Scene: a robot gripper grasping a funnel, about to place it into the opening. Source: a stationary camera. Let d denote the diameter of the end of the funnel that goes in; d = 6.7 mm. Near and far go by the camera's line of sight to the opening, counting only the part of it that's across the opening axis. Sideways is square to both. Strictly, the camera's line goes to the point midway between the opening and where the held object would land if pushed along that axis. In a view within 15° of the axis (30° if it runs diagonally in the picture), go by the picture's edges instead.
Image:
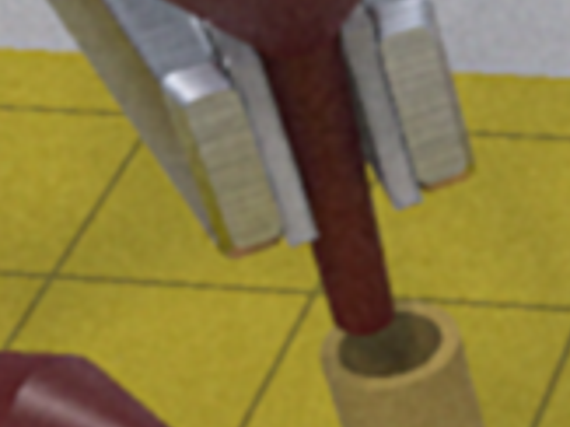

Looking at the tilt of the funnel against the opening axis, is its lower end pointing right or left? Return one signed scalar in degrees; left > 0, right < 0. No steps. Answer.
2
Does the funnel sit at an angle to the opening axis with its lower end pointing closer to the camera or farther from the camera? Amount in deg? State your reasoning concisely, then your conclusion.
Lower end at (363, 312)
30 mm back along its center line: (296, 46)
If it were straight, that would be at (273, 8)
The difference has a component of 36.3 px closer to the camera
At about 6.98 px/mm, that's 36.3 / 6.98 = 5.2 mm
Its tail end leans asin(5.2 / 30) = 10° that way, so its lower end points farther from the camera
Final answer: farther, 10°
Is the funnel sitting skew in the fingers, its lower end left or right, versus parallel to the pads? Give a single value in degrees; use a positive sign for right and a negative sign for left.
-1
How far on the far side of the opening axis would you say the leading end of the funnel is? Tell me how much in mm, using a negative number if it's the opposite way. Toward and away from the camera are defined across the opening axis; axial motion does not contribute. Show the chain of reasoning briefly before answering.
Lower end at (363, 312), opening at (389, 344)
Gap along the axis ≈ 3.1 mm
Pushed straight in, it lands at (372, 341)
Its miss has a component of 7.7 px farther from the camera
Scale that way ≈ 7.16 px/mm
Offset = 7.7 / 7.16 = 1.1 mm
Final answer: 1.1
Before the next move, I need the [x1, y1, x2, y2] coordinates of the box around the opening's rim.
[337, 311, 442, 378]
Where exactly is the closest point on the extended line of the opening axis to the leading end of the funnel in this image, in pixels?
(381, 315)
